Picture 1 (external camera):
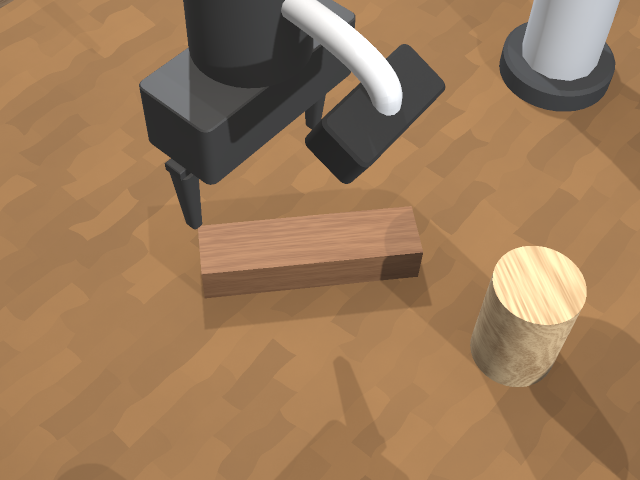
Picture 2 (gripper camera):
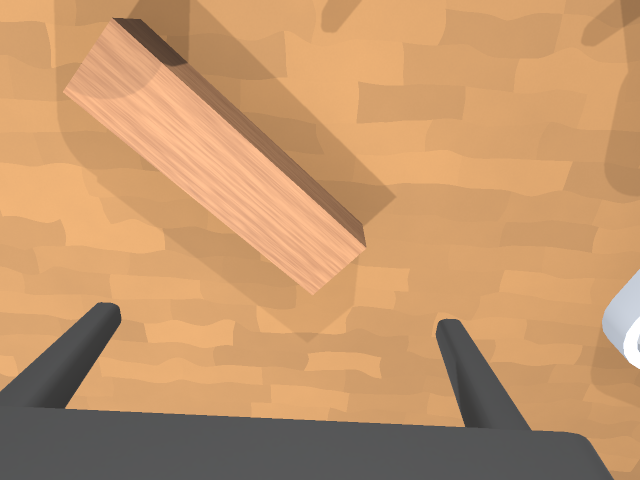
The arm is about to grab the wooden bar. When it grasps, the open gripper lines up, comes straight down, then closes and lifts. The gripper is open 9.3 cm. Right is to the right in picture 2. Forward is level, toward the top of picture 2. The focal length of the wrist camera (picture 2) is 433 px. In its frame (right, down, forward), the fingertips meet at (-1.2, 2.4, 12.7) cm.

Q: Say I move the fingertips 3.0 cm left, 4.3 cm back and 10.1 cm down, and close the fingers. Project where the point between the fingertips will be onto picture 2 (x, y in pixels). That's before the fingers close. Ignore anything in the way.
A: (245, 272)

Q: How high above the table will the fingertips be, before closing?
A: 1.5 cm

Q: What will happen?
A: A finger catches its edge, and pushes it aside.

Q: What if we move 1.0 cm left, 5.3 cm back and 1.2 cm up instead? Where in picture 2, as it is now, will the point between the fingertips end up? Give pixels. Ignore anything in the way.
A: (251, 478)

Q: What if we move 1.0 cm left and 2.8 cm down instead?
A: (259, 271)
